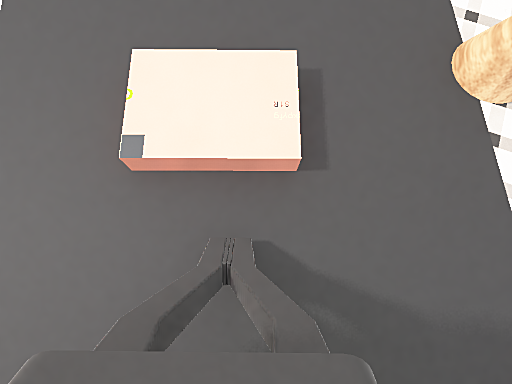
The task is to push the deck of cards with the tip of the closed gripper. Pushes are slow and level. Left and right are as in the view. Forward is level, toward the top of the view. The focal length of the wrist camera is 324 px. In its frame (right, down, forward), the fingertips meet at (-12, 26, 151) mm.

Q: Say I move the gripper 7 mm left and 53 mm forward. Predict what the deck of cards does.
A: It slides along with almost no turn.

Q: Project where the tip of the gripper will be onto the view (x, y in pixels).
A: (218, 144)

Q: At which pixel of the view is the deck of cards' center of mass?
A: (214, 110)

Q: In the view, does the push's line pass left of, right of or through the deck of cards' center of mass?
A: Through it

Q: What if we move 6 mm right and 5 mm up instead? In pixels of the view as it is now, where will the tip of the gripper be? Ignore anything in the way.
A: (242, 246)
